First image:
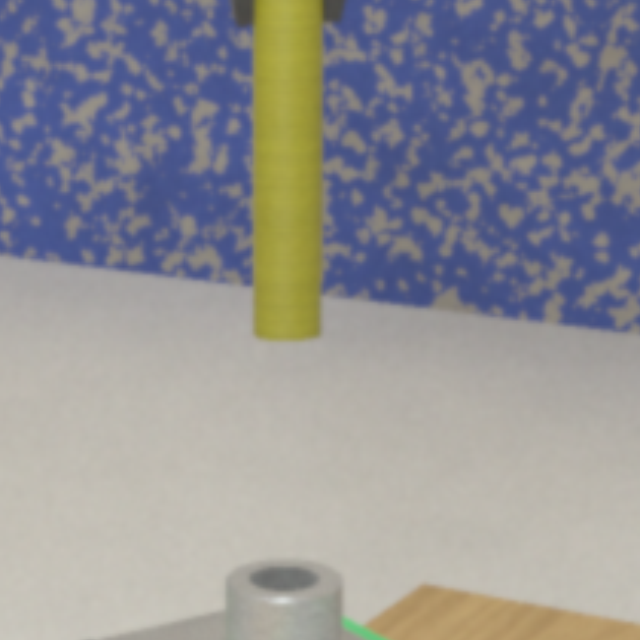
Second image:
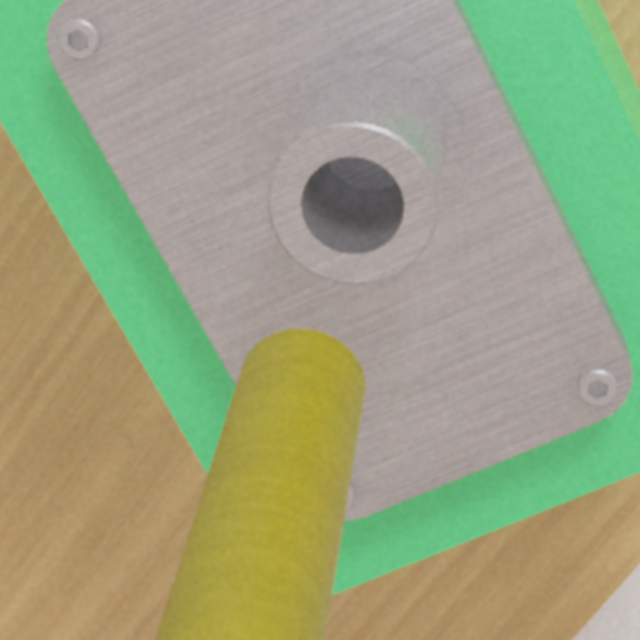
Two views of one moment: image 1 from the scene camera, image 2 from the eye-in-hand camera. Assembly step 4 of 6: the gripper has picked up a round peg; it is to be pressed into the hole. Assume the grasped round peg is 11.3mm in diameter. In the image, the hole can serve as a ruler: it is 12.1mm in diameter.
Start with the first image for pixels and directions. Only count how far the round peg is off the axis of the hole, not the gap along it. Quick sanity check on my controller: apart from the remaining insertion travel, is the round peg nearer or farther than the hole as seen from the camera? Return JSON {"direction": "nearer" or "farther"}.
{"direction": "farther"}
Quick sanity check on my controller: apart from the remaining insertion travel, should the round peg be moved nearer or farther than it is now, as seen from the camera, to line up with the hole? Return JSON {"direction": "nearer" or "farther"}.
{"direction": "nearer"}
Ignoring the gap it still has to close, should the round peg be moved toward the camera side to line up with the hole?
Yes
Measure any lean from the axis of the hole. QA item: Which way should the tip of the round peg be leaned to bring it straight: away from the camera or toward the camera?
The tip should be leaned 5° away from the camera.
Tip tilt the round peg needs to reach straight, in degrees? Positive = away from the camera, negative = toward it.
+5°
